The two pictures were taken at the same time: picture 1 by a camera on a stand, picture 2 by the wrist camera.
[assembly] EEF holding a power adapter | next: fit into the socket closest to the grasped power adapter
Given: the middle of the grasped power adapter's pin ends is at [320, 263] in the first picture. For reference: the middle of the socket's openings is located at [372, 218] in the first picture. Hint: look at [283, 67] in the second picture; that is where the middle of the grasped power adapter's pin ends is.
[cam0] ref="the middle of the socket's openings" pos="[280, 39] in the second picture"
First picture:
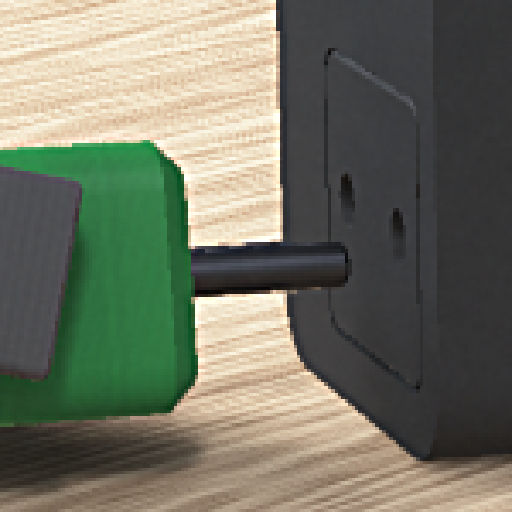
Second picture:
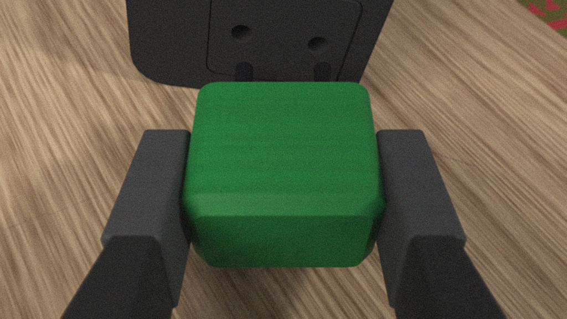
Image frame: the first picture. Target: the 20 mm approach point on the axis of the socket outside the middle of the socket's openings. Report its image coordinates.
[168, 231]
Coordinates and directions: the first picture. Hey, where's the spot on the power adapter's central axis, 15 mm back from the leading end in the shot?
[167, 273]
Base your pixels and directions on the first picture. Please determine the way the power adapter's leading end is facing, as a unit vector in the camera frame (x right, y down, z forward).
[0.96, -0.09, 0.25]
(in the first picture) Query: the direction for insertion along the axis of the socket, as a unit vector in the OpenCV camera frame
[0.96, -0.09, 0.25]
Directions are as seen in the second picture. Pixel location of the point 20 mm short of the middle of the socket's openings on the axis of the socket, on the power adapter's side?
[279, 98]
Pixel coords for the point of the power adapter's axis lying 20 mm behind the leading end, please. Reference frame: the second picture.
[283, 128]
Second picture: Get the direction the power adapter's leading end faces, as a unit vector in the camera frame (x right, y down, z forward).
[0.00, -0.79, 0.61]
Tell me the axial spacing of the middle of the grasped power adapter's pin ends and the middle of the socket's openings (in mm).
5.5 mm
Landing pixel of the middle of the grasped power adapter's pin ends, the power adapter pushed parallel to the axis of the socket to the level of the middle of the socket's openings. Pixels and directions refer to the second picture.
[283, 52]
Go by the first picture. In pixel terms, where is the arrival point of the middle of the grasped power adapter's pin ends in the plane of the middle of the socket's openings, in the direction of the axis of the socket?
[376, 259]
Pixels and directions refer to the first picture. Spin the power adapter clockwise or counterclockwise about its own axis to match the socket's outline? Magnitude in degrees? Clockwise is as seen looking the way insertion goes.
Clockwise, 10.5°
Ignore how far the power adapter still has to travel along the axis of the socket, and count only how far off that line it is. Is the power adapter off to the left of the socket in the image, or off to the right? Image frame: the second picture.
It's off to the right.
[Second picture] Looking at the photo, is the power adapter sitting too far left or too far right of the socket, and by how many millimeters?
Too far right, 0.8 mm
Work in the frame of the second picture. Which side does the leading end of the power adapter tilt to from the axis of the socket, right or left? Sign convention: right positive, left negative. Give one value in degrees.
0.0
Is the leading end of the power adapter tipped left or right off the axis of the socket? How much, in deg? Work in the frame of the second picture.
0.0°
